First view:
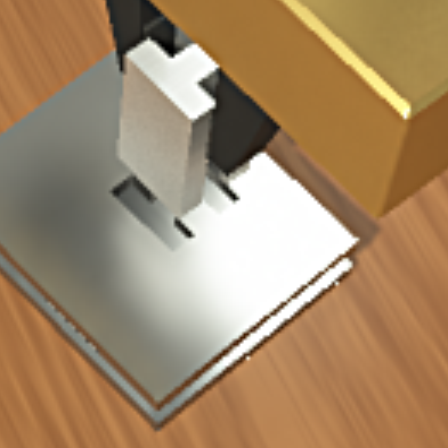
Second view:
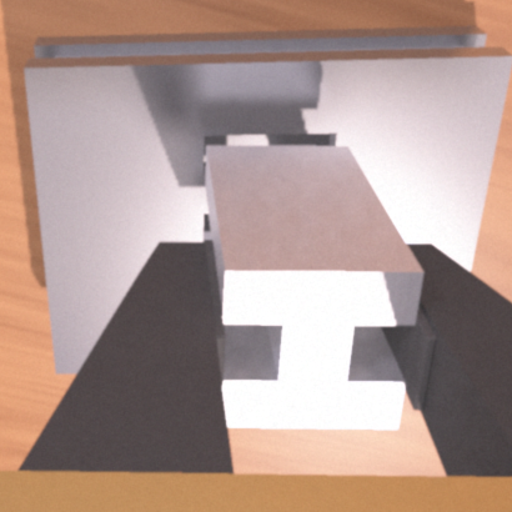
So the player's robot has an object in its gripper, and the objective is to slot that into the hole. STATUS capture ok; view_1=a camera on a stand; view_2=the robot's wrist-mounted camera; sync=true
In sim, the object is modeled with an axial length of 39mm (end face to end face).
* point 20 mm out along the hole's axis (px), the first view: (177, 149)
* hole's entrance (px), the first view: (175, 194)
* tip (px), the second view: (272, 209)
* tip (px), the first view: (183, 163)
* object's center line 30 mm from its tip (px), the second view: (303, 312)
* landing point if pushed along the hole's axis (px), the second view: (264, 179)
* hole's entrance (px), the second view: (267, 193)
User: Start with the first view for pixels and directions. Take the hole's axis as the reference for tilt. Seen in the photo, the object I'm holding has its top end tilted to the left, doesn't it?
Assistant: No
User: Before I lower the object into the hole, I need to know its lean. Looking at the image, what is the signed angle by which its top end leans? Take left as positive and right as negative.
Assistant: -3°
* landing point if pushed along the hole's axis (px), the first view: (182, 186)
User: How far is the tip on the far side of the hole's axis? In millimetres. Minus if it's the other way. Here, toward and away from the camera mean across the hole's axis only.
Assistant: 2.2
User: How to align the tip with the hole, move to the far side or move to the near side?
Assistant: near side
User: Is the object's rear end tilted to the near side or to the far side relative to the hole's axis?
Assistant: far side
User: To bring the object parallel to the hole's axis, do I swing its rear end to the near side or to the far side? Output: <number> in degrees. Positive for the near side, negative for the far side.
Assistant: 3
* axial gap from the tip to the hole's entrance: 10.6 mm
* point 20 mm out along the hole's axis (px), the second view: (283, 255)
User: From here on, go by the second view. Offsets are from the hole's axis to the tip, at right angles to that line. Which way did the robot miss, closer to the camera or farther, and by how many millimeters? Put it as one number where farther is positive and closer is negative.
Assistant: -2.7 mm
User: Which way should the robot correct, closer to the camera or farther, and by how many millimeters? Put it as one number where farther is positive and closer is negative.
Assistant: +2.7 mm
